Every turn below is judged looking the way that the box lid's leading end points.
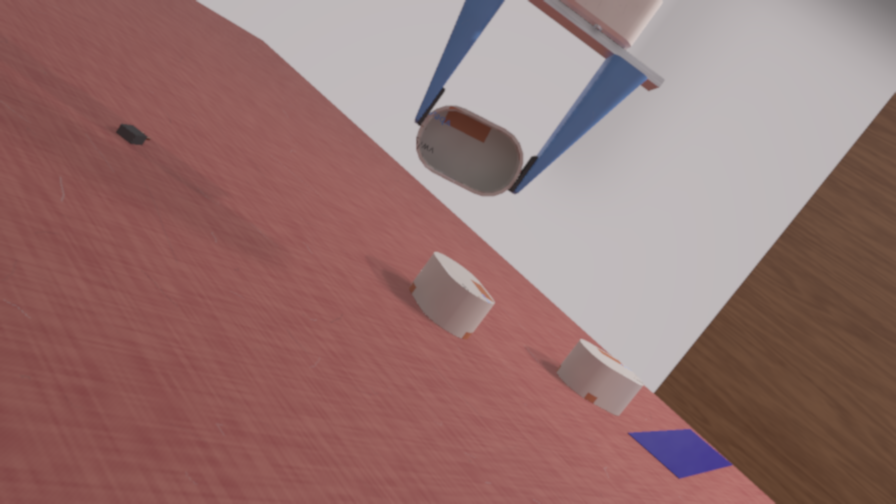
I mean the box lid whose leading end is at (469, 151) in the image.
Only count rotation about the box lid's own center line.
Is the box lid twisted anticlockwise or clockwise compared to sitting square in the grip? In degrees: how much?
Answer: 9 degrees clockwise
